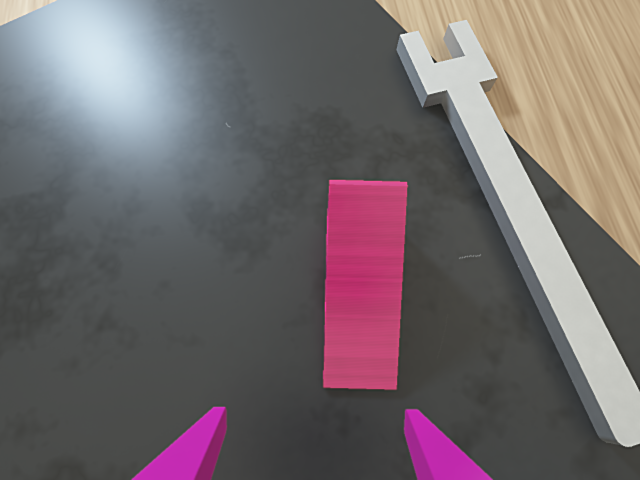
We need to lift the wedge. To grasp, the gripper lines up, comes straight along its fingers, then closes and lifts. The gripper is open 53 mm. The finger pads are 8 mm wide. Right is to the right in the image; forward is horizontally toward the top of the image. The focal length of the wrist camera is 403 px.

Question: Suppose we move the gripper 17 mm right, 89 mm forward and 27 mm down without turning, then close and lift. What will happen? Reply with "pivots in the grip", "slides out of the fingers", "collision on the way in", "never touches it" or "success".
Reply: success

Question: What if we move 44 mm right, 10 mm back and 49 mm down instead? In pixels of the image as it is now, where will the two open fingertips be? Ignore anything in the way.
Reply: [358, 433] and [489, 435]

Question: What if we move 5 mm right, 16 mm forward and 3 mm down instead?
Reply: [247, 360] and [413, 362]
